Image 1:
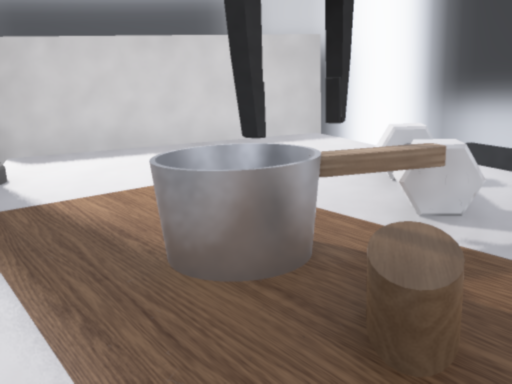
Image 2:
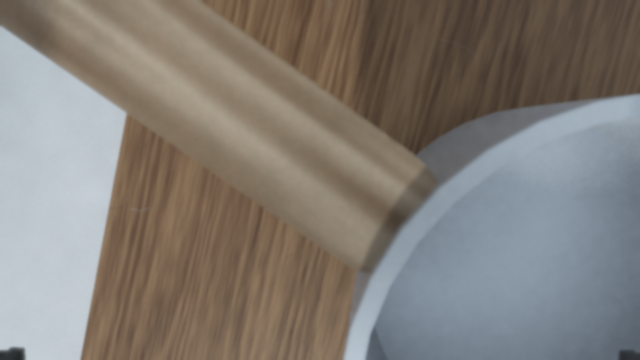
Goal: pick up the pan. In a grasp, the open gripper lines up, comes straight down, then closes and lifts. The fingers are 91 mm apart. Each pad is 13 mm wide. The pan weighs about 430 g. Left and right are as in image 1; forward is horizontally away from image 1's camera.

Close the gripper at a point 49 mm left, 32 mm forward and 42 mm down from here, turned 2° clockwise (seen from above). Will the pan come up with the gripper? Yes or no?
No
